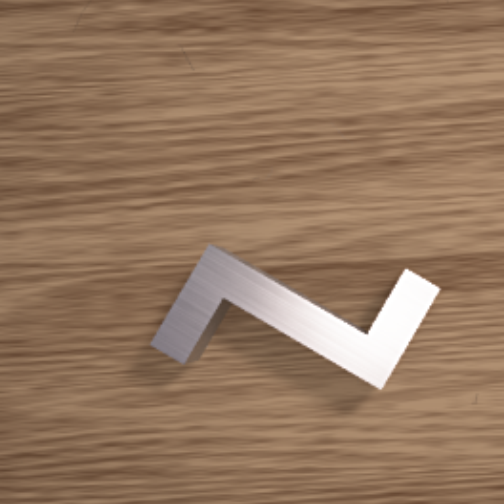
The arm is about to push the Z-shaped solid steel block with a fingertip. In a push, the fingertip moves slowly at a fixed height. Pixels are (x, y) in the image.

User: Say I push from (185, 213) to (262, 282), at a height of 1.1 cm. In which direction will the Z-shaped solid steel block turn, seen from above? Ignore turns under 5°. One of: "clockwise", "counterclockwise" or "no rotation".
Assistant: no rotation
